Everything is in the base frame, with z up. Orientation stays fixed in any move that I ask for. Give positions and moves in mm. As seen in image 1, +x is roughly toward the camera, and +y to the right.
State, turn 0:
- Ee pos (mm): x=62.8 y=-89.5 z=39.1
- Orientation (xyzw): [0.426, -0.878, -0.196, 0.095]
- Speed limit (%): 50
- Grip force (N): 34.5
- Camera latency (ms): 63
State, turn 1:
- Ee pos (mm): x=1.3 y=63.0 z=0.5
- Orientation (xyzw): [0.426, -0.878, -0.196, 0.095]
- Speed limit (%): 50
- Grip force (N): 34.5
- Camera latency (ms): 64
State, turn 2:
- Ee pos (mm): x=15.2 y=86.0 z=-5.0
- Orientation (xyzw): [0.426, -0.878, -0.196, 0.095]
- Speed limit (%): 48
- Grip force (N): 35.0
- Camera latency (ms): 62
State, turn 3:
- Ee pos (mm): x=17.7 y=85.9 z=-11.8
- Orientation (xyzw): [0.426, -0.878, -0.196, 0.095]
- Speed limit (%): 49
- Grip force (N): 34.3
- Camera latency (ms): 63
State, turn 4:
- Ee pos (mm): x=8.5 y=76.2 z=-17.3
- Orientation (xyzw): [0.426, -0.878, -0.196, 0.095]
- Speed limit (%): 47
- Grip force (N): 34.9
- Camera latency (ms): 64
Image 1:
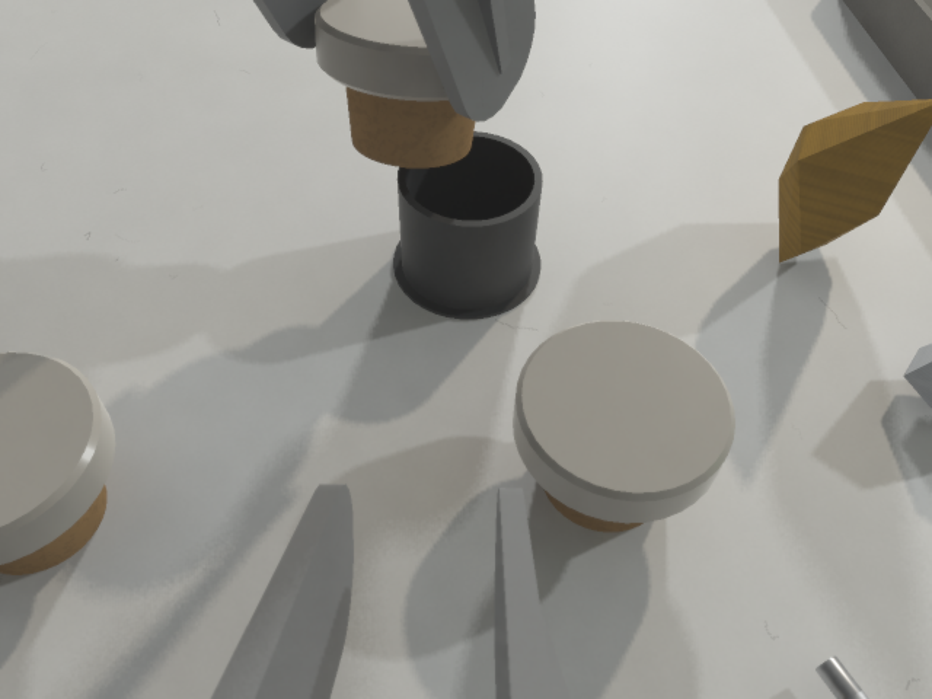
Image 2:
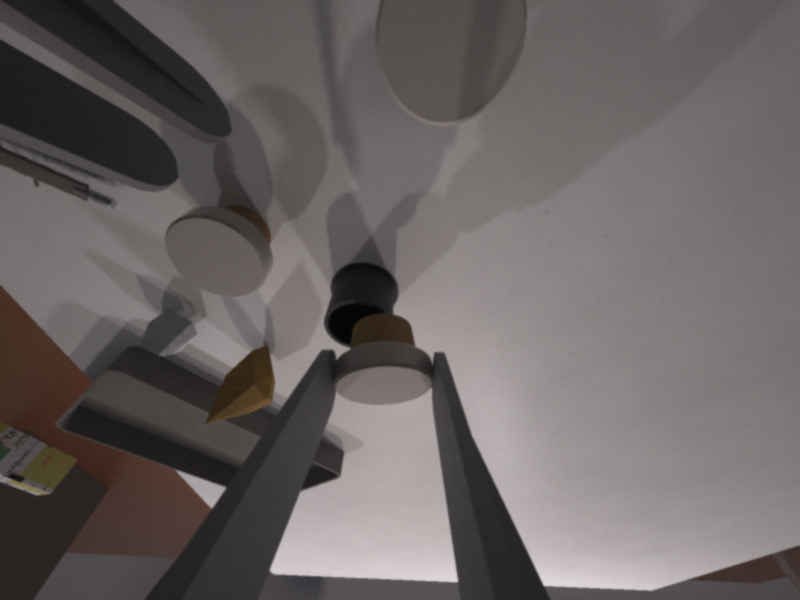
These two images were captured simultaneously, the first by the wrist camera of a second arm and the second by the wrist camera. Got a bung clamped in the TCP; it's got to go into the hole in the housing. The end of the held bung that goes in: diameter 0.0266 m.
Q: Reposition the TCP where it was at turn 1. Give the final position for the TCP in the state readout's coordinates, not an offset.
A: x=1.3 y=63.0 z=0.5

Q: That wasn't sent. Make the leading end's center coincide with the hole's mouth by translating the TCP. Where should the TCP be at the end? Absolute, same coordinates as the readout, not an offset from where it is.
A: x=12.0 y=88.1 z=-24.1
